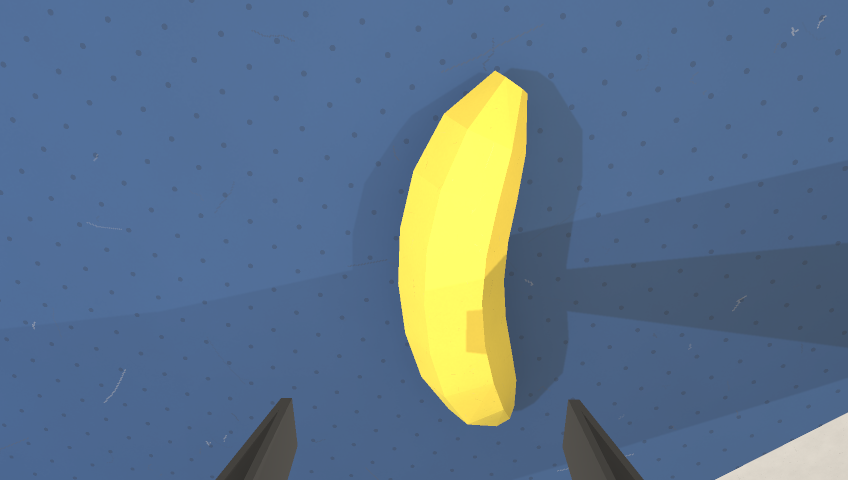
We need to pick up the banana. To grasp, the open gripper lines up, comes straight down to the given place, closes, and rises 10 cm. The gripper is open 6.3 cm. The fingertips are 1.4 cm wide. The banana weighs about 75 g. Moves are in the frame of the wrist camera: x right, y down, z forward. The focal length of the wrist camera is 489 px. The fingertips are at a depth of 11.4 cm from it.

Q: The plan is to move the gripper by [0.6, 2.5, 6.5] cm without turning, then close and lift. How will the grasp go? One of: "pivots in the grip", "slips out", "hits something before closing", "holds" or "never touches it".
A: slips out

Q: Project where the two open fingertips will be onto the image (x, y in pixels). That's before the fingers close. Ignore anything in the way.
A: [358, 425] and [530, 426]
